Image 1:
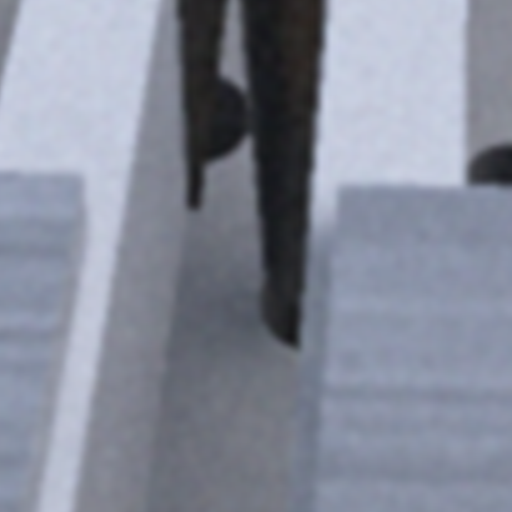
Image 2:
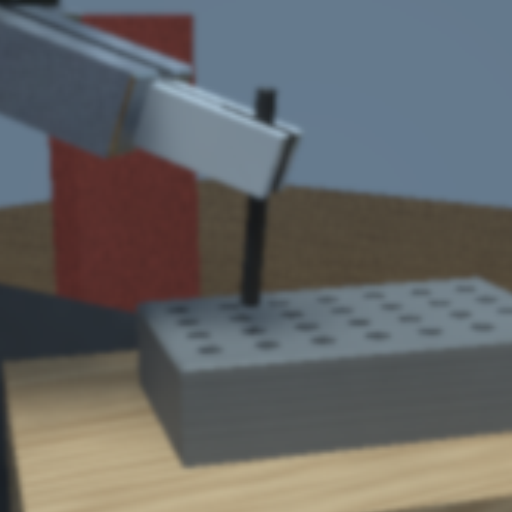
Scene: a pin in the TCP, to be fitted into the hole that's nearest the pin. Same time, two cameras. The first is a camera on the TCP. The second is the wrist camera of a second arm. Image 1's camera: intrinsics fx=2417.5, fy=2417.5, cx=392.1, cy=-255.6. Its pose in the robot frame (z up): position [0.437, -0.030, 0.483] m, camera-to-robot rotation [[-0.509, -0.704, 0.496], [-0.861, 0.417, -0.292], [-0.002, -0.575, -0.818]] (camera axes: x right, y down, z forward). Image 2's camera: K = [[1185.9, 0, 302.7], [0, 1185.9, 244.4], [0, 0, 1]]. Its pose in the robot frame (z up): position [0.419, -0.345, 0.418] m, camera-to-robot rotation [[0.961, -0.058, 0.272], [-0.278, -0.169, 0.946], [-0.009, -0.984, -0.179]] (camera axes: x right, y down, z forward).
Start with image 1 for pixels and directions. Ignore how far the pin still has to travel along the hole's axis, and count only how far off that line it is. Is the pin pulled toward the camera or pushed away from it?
pulled
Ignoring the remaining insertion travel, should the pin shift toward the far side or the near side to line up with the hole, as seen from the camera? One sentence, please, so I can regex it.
It should shift toward the far side.
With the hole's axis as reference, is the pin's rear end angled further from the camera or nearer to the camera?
further
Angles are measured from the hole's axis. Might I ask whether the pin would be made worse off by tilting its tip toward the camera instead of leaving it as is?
Yes
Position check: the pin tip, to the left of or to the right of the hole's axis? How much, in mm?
left, 0.1 mm
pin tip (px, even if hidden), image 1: [307, 270]
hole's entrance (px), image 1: [311, 300]
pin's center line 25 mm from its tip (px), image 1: [292, 33]
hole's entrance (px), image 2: [253, 331]
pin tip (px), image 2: [249, 305]
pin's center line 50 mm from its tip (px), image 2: [264, 111]
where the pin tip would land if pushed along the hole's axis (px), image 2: [250, 330]
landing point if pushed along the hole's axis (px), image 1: [311, 315]
